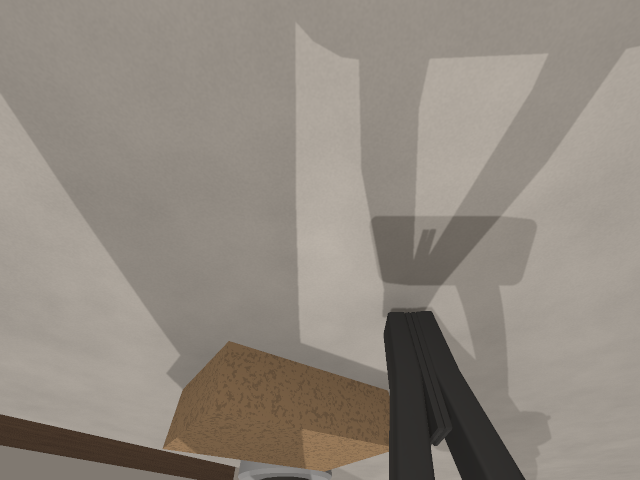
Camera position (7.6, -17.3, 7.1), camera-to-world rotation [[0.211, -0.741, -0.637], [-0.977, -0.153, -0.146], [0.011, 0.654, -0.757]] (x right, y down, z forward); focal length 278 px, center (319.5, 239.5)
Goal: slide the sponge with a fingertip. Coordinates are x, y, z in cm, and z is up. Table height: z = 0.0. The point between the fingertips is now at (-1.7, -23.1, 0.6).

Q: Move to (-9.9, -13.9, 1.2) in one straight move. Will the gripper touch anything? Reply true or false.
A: true

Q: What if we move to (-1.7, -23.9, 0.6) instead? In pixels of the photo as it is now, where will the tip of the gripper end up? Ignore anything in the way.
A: (424, 326)

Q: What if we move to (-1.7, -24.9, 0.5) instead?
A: (445, 326)

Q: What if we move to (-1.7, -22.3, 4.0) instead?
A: (410, 413)

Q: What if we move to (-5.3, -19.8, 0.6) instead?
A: (311, 358)
